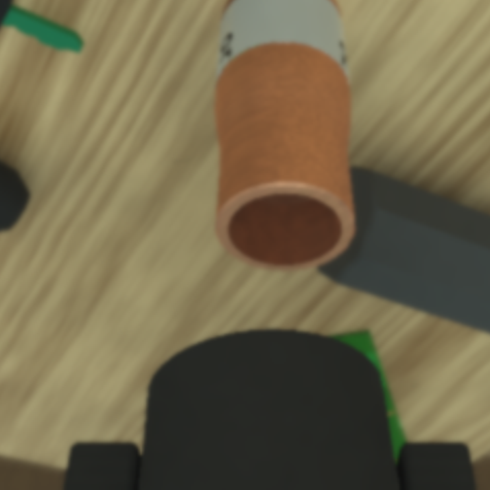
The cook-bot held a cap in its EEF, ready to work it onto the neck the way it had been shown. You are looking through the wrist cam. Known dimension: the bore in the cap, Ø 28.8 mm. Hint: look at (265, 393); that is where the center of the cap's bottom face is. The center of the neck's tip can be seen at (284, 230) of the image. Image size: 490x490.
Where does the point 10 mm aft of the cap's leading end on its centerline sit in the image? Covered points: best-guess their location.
(268, 469)
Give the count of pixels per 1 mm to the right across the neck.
5.1
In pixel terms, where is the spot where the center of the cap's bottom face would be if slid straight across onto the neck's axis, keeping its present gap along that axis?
(288, 451)
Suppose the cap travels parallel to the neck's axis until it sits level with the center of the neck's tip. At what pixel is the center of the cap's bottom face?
(266, 169)
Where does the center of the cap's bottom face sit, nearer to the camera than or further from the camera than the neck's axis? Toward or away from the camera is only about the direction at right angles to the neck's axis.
Nearer
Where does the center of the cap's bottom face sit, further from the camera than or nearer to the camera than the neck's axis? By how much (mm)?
Nearer, 18 mm
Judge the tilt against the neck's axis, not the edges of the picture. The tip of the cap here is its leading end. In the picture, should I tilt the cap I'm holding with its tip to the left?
No
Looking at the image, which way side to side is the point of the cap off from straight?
Left
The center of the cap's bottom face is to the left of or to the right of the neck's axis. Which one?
Left
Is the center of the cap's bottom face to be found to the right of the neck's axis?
No
